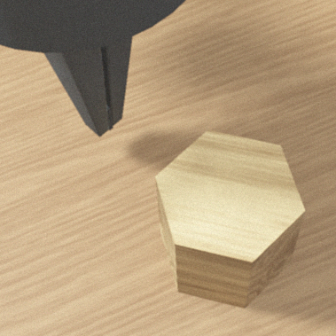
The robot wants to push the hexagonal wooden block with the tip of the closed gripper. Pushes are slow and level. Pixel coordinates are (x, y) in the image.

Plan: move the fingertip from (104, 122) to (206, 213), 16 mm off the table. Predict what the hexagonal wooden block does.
It slides along with almost no turn.
